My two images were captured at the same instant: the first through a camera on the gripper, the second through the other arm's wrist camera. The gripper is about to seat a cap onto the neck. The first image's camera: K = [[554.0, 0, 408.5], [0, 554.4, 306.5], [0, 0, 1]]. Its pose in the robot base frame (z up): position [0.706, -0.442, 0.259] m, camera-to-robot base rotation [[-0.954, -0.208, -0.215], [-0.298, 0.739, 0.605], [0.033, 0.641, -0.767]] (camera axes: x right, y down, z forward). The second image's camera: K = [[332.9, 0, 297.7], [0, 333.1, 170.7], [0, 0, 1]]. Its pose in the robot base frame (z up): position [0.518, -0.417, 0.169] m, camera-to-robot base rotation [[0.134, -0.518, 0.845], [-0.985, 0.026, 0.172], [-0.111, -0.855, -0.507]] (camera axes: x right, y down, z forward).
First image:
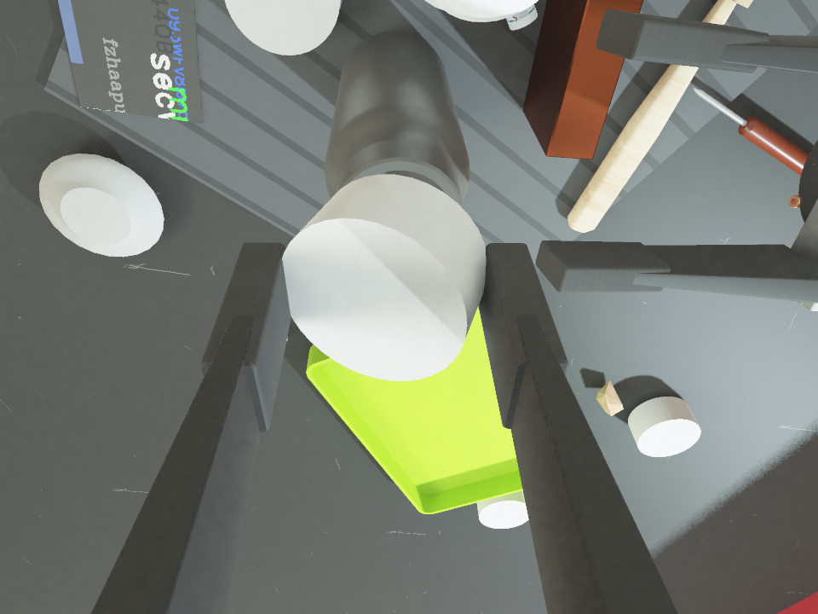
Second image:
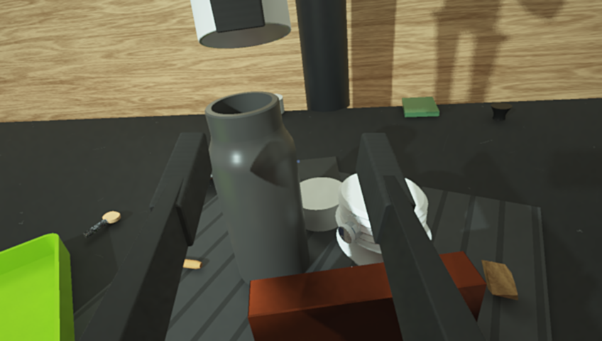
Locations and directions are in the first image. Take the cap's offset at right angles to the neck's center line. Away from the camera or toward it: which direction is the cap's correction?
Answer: Away from the camera.
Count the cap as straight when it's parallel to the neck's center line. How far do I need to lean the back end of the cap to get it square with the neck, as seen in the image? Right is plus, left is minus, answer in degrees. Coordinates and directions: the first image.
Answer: 21°
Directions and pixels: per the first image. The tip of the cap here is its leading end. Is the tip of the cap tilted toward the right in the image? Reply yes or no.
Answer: yes
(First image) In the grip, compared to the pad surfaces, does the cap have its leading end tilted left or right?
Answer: right
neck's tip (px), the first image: (399,219)
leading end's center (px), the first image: (401,257)
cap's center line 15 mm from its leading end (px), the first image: (379,292)
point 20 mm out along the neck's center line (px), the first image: (400,258)
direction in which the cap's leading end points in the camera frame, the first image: [0.33, -0.60, 0.73]
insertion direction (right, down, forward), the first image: [-0.03, -0.64, 0.77]
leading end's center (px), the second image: (245,37)
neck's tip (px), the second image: (241,102)
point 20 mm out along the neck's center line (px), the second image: (233,63)
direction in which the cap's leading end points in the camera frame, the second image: [0.15, 0.97, 0.17]
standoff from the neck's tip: 31 mm
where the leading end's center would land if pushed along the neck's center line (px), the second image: (257,100)
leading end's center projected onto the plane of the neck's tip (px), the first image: (398,195)
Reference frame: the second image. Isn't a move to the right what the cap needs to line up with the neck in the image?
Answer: No
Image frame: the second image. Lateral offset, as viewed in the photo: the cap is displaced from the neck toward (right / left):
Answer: Right
